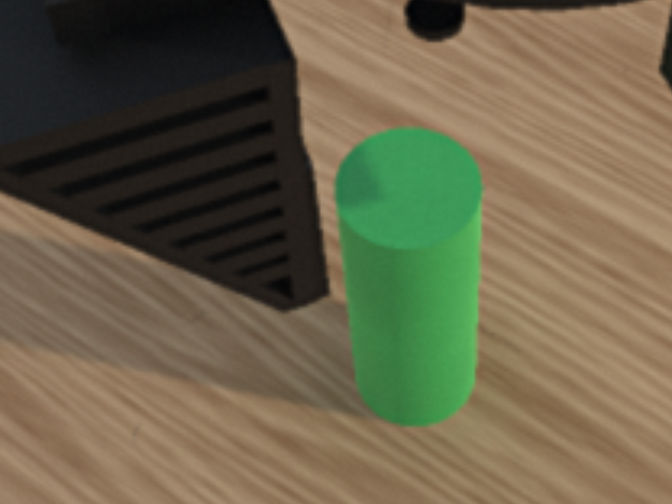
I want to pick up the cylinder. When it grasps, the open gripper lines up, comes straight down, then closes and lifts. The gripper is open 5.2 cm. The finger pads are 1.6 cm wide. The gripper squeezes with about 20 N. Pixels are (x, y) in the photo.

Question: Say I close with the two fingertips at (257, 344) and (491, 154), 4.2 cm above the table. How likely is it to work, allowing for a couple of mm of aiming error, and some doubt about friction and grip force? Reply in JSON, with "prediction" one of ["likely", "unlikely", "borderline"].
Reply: {"prediction": "likely"}
